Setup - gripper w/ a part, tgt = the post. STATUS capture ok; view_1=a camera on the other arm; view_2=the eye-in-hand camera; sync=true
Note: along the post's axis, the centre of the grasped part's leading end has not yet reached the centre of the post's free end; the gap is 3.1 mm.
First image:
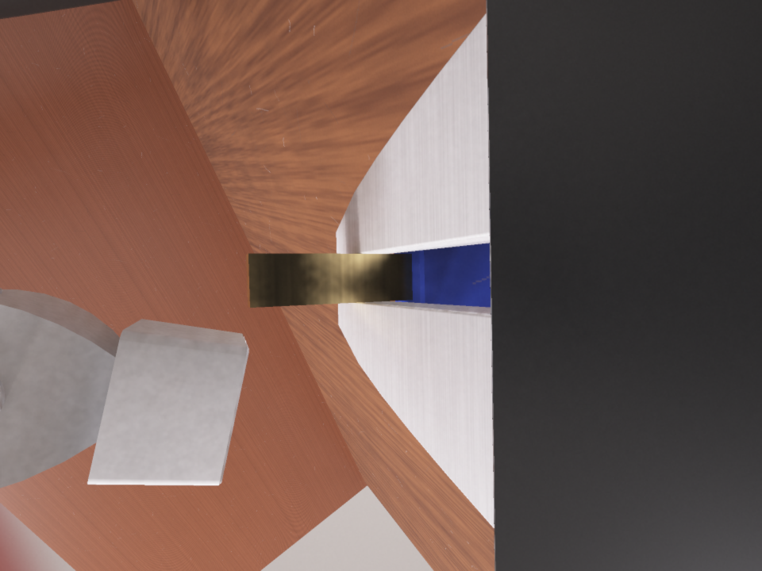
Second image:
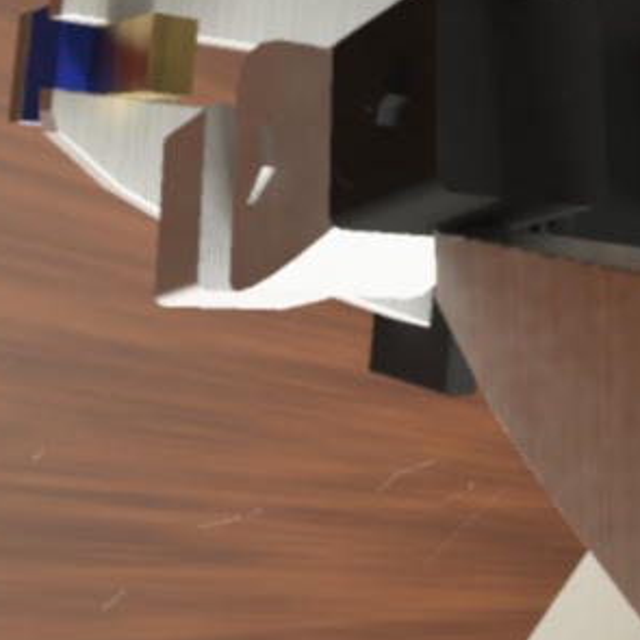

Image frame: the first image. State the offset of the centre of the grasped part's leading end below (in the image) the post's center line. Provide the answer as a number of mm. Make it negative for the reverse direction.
18.5

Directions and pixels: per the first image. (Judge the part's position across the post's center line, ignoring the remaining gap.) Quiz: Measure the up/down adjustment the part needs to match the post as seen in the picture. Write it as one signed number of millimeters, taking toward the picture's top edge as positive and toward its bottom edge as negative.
+18.5 mm

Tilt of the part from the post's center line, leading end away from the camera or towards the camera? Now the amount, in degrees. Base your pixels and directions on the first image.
away, 1.6°

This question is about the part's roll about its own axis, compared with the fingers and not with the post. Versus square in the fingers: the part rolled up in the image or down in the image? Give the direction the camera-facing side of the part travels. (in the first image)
down

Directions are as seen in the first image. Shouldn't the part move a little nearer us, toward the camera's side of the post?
No

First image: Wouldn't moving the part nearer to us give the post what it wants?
No

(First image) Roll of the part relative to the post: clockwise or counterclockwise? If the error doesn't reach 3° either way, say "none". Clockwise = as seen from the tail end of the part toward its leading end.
none

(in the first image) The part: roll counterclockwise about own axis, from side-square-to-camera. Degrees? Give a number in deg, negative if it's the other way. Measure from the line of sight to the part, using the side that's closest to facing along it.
-16.1
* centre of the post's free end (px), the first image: (248, 280)
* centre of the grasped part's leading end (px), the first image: (233, 401)
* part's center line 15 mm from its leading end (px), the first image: (116, 391)
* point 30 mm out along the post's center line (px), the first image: (16, 285)
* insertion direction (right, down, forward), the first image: [0.92, -0.03, 0.38]
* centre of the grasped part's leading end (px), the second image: (226, 222)
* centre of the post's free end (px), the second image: (172, 55)
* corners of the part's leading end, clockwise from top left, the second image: (163, 133), (293, 148), (288, 309), (153, 305)
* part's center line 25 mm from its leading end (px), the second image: (317, 182)
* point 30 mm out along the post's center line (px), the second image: (270, 38)
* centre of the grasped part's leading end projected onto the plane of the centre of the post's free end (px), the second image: (218, 220)
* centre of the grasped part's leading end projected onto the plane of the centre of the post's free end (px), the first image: (255, 398)
